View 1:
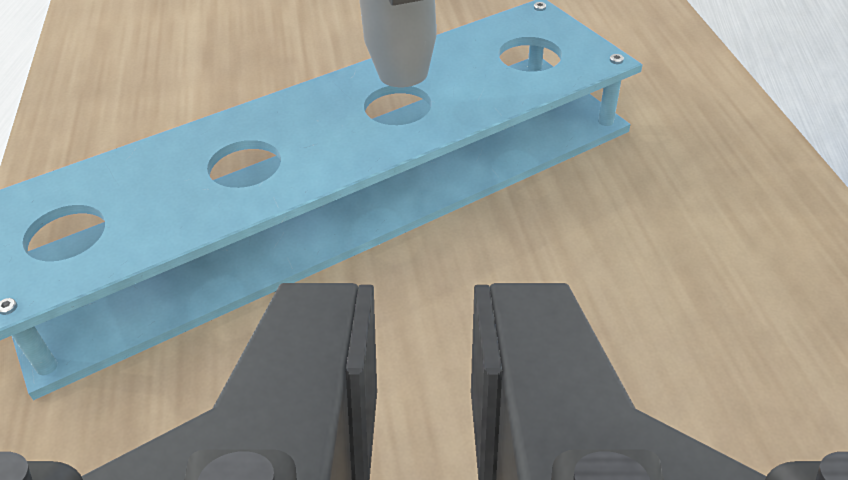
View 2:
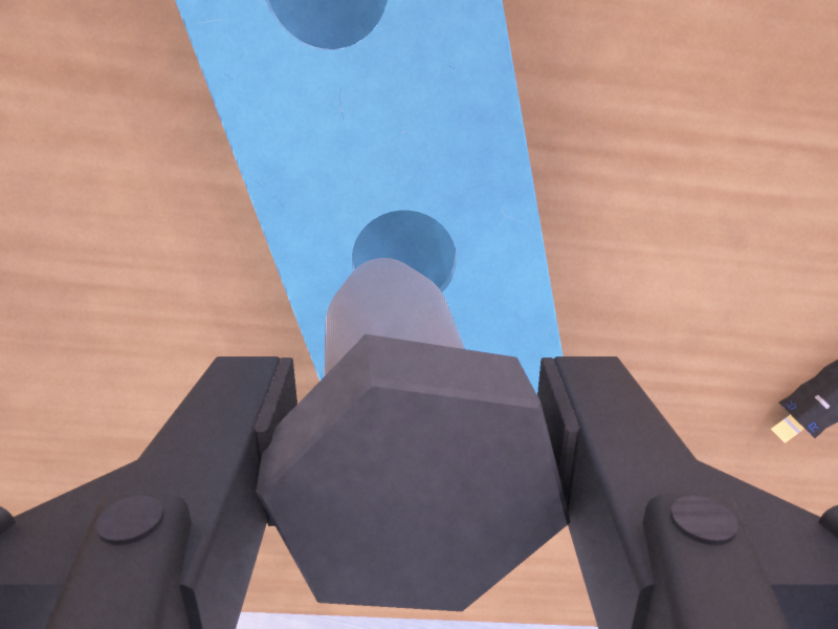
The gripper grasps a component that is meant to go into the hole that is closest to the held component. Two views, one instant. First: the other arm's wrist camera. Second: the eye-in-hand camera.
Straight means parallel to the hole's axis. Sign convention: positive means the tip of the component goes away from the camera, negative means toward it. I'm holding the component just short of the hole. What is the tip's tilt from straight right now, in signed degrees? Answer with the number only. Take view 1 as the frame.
-4
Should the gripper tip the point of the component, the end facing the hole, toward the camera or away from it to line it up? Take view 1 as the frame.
Away from it
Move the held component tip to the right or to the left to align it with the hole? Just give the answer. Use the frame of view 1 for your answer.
Left
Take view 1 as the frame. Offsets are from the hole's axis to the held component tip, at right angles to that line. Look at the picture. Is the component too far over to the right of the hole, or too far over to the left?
right
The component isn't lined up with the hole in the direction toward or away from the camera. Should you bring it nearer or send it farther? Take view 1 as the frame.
Farther
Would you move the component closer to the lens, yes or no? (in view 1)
No
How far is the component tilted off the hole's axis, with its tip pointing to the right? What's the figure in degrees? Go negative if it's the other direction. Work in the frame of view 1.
1
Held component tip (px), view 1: (403, 74)
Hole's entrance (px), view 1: (397, 104)
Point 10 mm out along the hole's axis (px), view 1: (395, 74)
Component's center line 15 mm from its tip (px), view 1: (399, 23)
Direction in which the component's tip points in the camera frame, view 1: [0.06, 0.75, 0.66]
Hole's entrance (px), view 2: (404, 261)
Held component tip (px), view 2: (383, 294)
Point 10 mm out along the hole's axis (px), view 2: (405, 282)
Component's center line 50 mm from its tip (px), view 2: (420, 502)
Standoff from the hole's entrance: 12.1 mm
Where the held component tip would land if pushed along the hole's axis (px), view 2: (383, 267)
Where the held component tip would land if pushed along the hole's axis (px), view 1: (405, 111)
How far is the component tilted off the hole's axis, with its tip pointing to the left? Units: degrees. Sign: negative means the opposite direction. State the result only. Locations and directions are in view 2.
5
